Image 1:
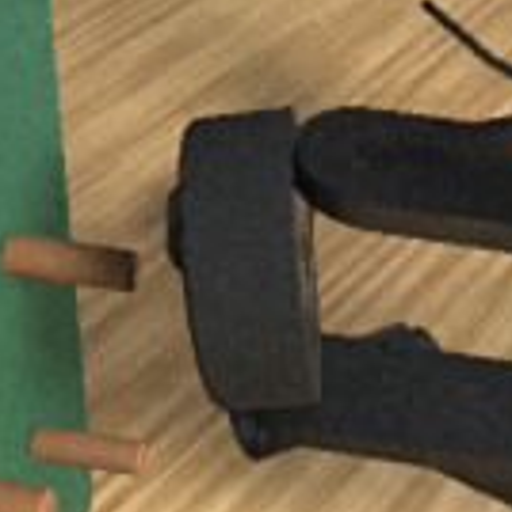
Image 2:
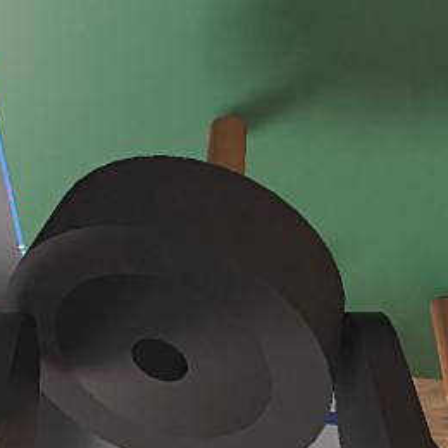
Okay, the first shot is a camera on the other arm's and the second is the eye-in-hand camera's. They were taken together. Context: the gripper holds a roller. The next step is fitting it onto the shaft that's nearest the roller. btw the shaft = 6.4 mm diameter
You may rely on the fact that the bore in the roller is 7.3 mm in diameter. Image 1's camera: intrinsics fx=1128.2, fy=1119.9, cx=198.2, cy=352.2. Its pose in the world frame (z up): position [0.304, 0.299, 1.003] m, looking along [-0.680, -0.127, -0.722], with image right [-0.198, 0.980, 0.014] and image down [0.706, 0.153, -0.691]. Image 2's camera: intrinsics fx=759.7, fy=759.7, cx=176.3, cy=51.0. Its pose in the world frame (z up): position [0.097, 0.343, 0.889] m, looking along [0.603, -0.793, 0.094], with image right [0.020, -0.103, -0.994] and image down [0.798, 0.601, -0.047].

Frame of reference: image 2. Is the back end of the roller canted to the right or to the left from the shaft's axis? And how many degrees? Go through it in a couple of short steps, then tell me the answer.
Leading end at [191, 277]
10 mm back along its center line: [170, 332]
If it were straight, that would be at [184, 342]
The difference has a component of 15.6 px to the left
At about 7.84 px/mm, that's 15.6 / 7.84 = 2.0 mm
Its back end leans asin(2.0 / 10) = 12° that way, so its leading end points to the right
Final answer: Left, 12°
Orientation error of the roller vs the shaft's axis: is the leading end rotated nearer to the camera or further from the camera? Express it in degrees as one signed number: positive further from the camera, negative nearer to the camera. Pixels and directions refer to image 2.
8
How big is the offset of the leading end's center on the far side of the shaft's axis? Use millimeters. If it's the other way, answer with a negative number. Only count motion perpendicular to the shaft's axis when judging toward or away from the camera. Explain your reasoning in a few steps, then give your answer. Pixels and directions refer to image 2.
Image 2: leading end at [191, 277], shaft at [221, 219]
Image 1: leading end at [205, 266], shaft at [137, 272]
Let g be the gap along the axis, d the offset away from image 2's camera, and s the offset to the right in image 2
s ≈ -3.5 mm
In image 2 it looks 8.0 mm out along the axis: 0.76 g + 0.65 d + 0.01 s = 8.0
In image 1 it looks 9.5 mm out along the axis: 0.98 g - 0.15 d + 0.12 s = 9.5
Solving: g = 10.2 mm, d = 0.4 mm
Final answer: 0.4
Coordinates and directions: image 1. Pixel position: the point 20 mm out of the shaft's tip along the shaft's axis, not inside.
[272, 292]
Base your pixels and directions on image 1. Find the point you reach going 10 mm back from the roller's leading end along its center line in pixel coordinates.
[275, 259]
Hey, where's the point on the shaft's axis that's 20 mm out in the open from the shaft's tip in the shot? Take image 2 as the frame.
[212, 342]
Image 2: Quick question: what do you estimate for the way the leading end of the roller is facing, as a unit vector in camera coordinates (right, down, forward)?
[0.29, -0.46, 0.84]
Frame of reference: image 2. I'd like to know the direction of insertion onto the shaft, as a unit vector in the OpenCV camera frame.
[0.10, -0.60, 0.79]
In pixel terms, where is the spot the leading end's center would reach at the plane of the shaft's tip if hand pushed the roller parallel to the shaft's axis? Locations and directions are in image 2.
[197, 219]
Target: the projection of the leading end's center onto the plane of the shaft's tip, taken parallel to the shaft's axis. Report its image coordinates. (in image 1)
[136, 255]
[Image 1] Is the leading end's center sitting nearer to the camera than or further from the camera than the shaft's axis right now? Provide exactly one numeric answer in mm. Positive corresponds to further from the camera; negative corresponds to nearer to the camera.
-2.6
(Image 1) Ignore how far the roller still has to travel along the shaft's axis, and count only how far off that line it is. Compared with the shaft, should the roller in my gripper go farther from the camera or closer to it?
It should go farther from the camera.
